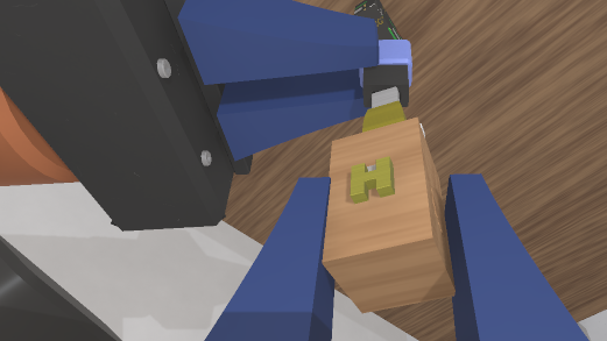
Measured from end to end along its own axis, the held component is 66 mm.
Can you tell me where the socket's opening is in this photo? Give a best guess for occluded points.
(386, 96)

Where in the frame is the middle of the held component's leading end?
(385, 93)

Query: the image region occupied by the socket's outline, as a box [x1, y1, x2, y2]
[371, 91, 400, 101]

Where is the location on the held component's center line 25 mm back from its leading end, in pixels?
(387, 146)

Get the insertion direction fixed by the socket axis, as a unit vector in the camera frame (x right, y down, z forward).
[-0.02, -0.77, 0.64]

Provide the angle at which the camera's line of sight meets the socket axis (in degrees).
37.2°

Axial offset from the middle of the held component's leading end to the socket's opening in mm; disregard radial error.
1 mm

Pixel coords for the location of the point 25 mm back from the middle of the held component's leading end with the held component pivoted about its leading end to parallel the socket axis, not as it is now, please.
(386, 149)

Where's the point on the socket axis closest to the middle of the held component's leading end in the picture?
(386, 98)

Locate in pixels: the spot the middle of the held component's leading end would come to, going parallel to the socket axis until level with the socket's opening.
(385, 91)

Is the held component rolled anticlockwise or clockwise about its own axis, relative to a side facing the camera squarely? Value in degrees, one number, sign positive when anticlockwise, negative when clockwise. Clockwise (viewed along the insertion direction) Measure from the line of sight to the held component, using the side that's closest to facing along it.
+16.6

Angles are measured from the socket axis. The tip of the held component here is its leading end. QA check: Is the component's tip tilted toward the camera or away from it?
The tip is tilted 2.9° away from the camera.

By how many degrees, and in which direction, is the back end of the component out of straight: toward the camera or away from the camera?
2.9°, toward the camera

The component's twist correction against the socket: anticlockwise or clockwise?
The twist correction is clockwise.

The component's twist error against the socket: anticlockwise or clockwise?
The twist error is anticlockwise.

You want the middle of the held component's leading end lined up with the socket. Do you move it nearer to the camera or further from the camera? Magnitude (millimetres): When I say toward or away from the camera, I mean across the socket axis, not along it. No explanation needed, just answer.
further, 2 mm

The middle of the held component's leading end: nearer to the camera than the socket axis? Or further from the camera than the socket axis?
nearer

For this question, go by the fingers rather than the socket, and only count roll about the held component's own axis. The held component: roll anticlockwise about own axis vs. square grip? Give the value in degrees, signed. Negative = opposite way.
+17.3
